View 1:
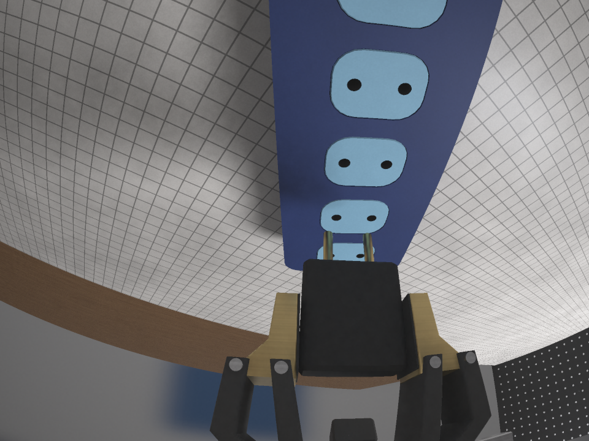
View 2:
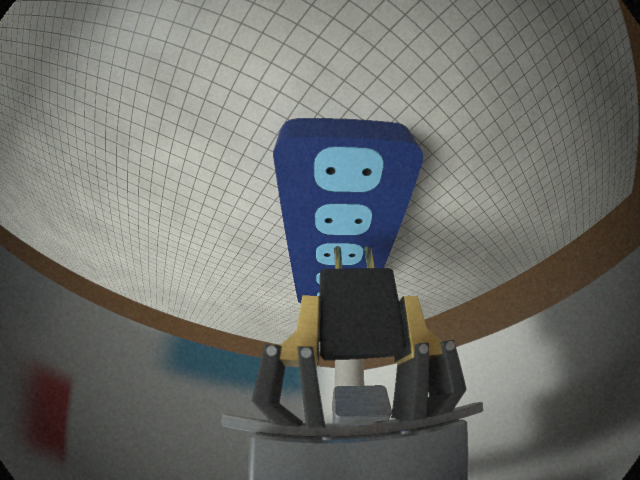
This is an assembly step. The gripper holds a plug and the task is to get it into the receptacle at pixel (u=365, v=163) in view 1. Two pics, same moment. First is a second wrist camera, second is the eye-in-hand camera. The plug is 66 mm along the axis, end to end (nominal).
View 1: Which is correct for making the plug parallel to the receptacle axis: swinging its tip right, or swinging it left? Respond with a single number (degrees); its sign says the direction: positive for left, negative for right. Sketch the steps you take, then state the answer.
Tip at (347, 233)
50 mm back along its center line: (351, 335)
If it were straight, that would be at (354, 335)
The difference has a component of 3.8 px left
At about 2.49 px/mm, that's 3.8 / 2.49 = 1.5 mm
Its rear end leans asin(1.5 / 50) = 2° that way, so its tip points right
Final answer: 2
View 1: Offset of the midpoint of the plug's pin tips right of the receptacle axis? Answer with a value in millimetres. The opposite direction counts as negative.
-12.4
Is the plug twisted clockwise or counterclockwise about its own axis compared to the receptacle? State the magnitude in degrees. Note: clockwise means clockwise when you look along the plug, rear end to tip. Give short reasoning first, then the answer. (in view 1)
Across its tip, its midline runs from (323, 232) to (371, 235)
Matched to the receptacle, that would run from (323, 232) to (371, 234)
So it's rolled about 1° clockwise
Final answer: 1° clockwise
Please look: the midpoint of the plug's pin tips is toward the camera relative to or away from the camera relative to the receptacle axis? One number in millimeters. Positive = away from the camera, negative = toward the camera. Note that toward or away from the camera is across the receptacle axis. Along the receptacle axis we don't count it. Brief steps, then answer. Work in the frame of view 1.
View 1: tip at (347, 233), receptacle at (365, 163)
View 2: tip at (352, 247), receptacle at (339, 255)
Let g be the gap along the axis, d the offset away from view 1's camera, and s the offset to the right in view 1
s ≈ -12.4 mm
In view 1 it looks 31.2 mm out along the axis: 0.68 g + 0.73 d + 0.05 s = 31.2
In view 2 it looks -4.3 mm out along the axis: 0.83 g - 0.56 d + 0.08 s = -4.3
Solving: g = 15.6 mm, d = 29.0 mm
Final answer: 29.0
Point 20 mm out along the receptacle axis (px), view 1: (371, 197)
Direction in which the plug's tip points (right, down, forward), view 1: [0.05, -0.79, 0.61]
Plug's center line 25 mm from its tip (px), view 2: (356, 283)
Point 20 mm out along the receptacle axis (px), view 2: (340, 278)
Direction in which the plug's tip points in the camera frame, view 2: [-0.01, -0.79, 0.62]
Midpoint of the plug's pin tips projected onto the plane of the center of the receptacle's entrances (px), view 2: (351, 228)
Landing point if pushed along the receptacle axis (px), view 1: (345, 208)
